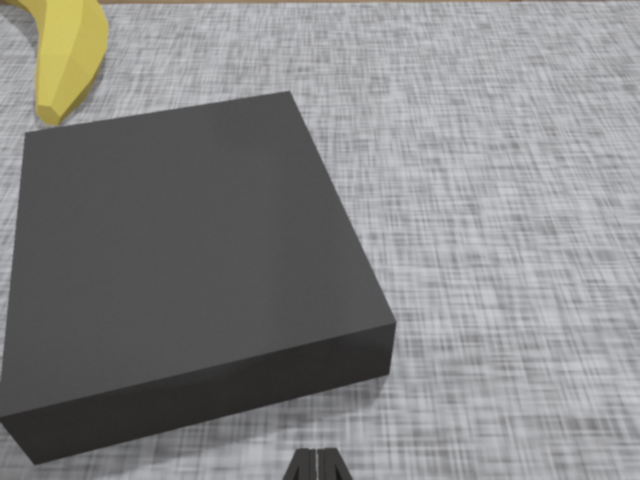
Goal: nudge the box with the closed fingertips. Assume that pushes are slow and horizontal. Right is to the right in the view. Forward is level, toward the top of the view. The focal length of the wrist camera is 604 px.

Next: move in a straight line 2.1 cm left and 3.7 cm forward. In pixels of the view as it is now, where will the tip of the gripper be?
(244, 333)

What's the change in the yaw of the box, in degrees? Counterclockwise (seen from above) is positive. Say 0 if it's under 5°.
0
